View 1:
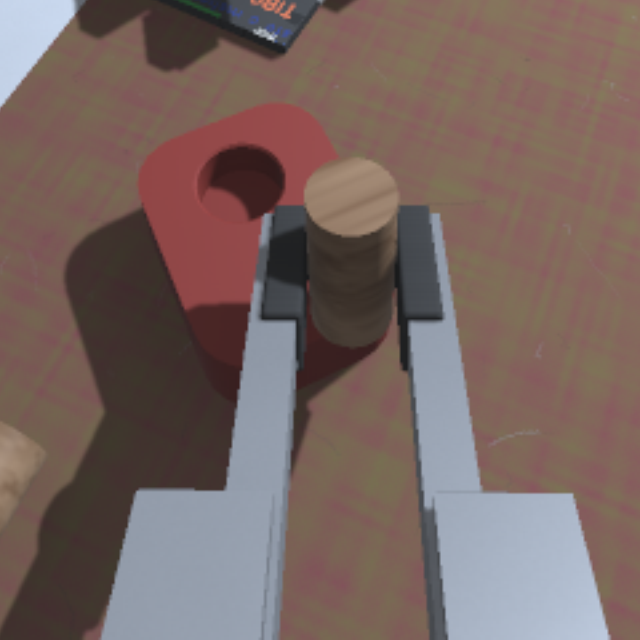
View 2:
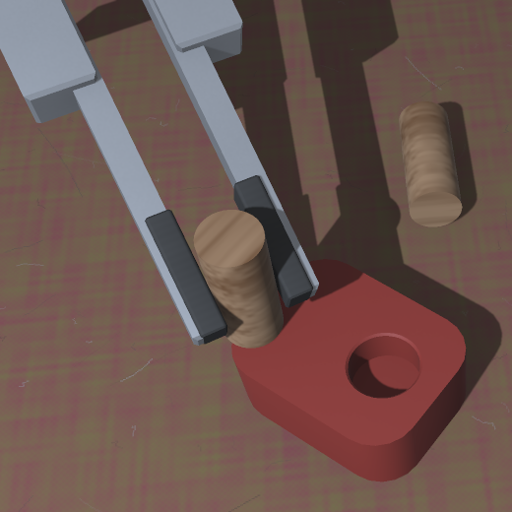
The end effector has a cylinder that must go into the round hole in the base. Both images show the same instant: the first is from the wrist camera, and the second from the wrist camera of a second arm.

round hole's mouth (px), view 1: (239, 182)
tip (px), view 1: (351, 308)
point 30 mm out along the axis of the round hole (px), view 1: (229, 103)
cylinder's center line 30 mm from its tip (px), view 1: (351, 223)
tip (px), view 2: (252, 321)
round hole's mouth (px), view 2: (383, 364)
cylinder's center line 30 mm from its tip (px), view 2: (235, 258)
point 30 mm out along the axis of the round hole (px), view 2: (373, 298)
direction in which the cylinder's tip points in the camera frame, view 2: [-0.06, 0.45, 0.89]
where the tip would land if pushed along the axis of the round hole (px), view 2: (253, 323)
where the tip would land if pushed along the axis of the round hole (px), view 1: (351, 310)
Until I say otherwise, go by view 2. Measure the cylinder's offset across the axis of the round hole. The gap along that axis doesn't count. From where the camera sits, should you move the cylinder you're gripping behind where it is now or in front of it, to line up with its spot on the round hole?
In front
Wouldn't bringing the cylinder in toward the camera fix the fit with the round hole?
Yes
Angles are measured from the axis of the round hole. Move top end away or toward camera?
away
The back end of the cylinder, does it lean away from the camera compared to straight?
No
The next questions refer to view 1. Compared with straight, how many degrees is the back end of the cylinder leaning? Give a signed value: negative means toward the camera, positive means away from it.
+5°
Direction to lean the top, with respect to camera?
Toward the camera.
